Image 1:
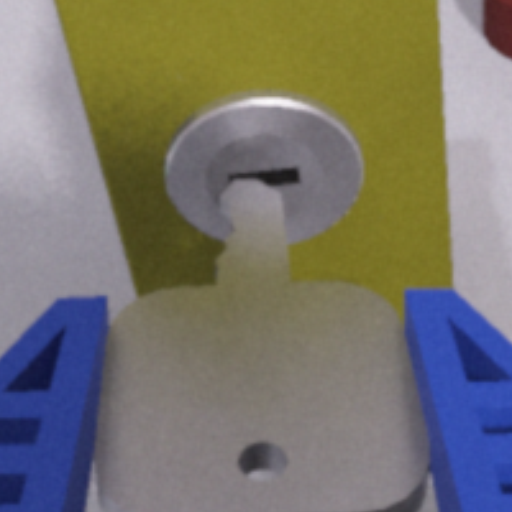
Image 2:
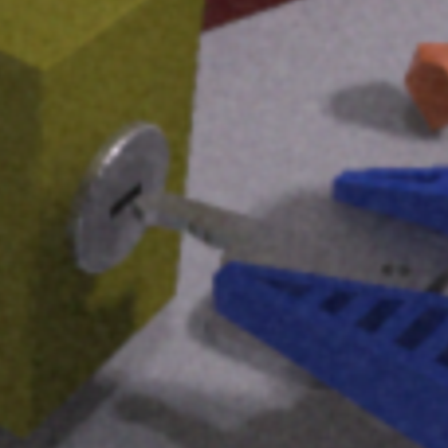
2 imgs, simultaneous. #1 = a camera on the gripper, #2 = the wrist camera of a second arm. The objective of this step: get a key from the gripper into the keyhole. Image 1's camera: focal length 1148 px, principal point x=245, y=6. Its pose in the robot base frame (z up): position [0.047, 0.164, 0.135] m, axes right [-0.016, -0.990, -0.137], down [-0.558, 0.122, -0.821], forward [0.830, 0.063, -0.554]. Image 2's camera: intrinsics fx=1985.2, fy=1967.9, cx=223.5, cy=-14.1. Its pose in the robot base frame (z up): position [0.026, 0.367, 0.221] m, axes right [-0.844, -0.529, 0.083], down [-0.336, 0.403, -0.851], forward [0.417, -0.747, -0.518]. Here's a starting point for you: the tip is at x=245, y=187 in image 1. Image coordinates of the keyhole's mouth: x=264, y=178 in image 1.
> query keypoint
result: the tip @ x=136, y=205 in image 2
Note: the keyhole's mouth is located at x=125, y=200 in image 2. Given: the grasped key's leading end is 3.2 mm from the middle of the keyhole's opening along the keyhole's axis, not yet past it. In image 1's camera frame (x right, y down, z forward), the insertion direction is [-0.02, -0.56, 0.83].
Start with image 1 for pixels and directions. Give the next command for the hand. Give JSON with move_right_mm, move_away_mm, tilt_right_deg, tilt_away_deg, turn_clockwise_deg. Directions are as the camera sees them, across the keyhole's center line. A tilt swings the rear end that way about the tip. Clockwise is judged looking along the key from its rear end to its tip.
{"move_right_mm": 2.2, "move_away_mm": 1.7, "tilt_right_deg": -1, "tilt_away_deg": 8, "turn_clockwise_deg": -7}
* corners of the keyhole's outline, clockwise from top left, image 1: x=227, y=174, x=298, y=166, x=300, y=183, x=231, y=191
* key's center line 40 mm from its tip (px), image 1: x=262, y=466
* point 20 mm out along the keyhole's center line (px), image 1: x=270, y=311
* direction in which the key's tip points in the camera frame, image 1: [-0.04, -0.44, 0.90]
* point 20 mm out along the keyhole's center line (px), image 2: x=242, y=253
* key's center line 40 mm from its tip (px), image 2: x=389, y=279
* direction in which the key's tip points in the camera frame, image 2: [-0.87, -0.20, 0.45]
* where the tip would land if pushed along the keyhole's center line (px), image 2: x=118, y=196
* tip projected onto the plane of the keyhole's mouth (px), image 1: x=245, y=168

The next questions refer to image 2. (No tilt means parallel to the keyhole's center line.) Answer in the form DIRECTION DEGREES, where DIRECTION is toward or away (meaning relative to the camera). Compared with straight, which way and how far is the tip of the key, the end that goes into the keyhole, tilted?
away 3.7

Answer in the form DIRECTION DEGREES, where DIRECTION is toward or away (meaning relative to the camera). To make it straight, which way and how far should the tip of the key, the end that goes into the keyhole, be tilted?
toward 3.7
